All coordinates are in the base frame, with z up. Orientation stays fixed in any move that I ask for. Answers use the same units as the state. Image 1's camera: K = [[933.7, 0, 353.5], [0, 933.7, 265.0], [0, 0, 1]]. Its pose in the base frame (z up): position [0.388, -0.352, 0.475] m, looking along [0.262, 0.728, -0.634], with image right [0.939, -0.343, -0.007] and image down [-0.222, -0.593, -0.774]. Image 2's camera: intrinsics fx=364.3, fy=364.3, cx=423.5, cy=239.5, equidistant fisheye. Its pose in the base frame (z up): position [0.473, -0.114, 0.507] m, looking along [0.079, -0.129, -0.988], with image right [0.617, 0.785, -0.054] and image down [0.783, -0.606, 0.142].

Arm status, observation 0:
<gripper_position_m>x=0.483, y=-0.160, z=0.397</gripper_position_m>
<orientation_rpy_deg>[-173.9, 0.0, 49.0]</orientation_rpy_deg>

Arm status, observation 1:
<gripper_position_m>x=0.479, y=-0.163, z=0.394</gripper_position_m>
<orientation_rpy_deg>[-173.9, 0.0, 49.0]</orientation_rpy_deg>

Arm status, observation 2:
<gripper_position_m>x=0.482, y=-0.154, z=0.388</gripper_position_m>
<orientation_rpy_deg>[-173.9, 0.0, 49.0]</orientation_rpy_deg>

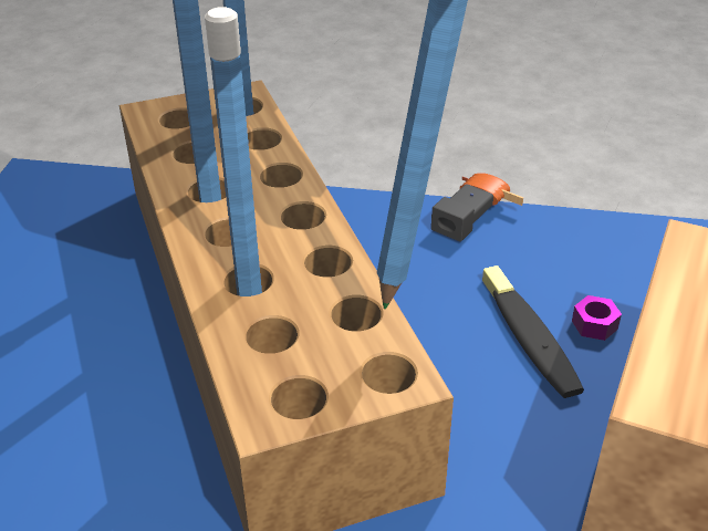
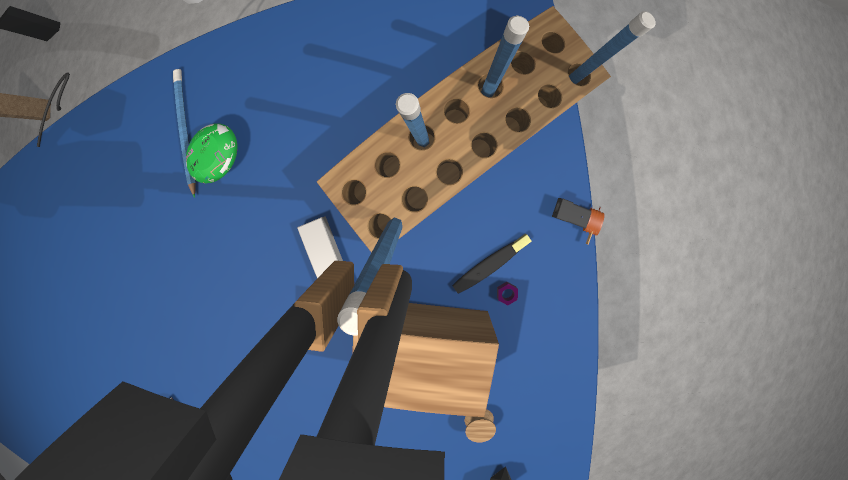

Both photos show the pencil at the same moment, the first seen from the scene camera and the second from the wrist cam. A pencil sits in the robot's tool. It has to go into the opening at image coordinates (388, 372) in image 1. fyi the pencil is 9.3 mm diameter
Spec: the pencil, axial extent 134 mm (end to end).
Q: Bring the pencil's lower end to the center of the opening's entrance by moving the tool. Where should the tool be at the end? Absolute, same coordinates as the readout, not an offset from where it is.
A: x=0.478, y=-0.168, z=0.374
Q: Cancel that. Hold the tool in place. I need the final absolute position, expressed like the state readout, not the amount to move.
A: x=0.482, y=-0.154, z=0.388
